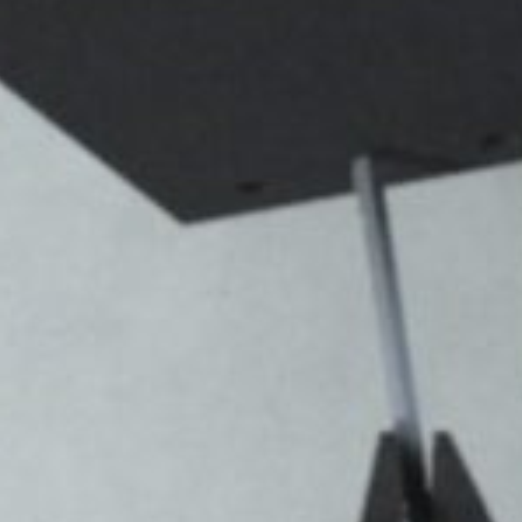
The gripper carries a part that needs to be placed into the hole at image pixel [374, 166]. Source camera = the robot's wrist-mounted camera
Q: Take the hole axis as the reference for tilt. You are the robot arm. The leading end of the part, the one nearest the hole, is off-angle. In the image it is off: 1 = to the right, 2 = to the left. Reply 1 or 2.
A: 2
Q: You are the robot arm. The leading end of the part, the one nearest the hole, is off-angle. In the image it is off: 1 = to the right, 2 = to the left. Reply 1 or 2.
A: 2
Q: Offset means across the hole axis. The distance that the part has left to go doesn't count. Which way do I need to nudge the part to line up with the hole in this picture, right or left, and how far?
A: Right, 1.0 mm
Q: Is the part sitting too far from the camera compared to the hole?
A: No
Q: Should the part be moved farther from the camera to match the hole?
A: Yes
